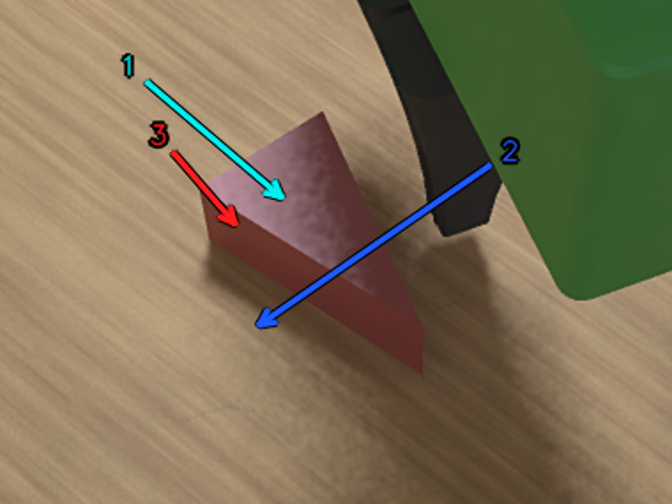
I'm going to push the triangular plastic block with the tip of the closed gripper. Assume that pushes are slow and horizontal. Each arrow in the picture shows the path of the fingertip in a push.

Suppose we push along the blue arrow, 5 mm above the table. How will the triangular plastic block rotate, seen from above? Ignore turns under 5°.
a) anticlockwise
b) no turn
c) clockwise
c
